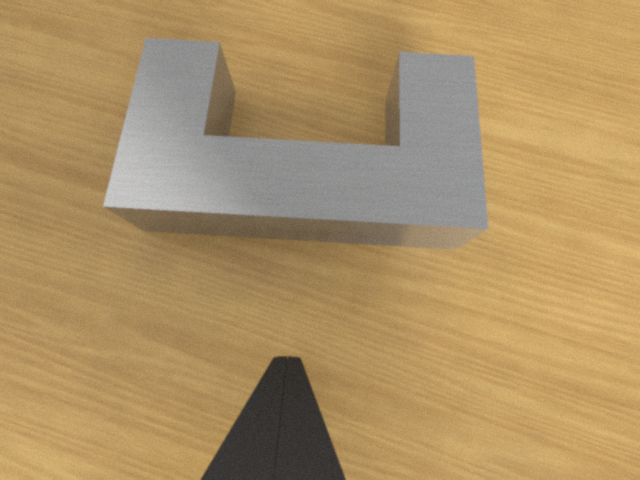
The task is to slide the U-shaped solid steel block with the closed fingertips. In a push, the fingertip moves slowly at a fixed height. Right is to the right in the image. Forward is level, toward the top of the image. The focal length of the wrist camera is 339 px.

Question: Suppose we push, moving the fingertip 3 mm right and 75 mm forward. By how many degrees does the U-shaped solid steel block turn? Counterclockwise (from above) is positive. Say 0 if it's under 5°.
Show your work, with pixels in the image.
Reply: The push goes from [287, 360] to [299, 168].
In the image, it goes mostly up.
The center of mass is at [302, 161]. Projected to the push's height, it's at [303, 165].
The push's line passes through the center of mass.
Pushing up, through the center of mass, slides it with almost no turn.
Answer: 0

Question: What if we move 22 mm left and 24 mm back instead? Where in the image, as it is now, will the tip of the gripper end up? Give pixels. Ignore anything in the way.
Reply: [218, 438]
